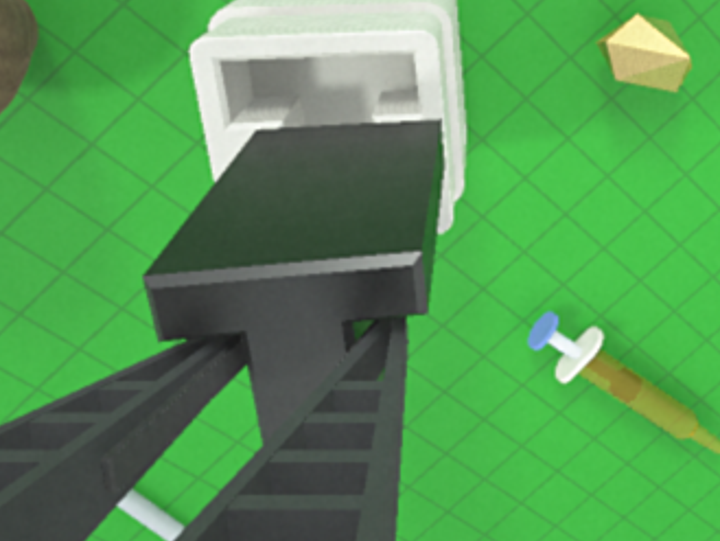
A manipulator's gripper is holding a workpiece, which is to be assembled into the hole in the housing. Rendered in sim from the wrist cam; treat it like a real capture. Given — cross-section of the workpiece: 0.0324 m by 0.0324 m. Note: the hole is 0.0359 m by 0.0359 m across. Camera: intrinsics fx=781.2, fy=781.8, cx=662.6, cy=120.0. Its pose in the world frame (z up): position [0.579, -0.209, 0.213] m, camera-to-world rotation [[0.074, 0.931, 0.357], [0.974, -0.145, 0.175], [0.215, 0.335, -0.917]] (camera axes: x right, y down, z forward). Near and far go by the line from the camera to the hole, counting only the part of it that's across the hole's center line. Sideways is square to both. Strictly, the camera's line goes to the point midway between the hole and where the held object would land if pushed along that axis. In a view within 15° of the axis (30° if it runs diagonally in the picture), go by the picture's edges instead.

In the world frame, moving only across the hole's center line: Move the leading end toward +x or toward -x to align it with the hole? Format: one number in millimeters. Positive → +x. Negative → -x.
-8

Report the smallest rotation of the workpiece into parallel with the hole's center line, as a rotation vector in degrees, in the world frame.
[0, 0, 0]

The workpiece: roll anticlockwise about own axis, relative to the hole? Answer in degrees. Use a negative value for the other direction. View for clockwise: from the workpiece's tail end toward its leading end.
0.0

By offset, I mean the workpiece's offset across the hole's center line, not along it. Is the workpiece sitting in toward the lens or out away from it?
out

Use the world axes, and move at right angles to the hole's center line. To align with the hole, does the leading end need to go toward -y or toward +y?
-y

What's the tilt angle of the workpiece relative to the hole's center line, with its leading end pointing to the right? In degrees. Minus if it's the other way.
0.2
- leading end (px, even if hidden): (361, 200)
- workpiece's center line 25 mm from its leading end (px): (340, 265)
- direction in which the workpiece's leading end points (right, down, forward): [-0.21, -0.34, 0.92]
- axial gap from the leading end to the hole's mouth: 12 mm
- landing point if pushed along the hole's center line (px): (370, 174)
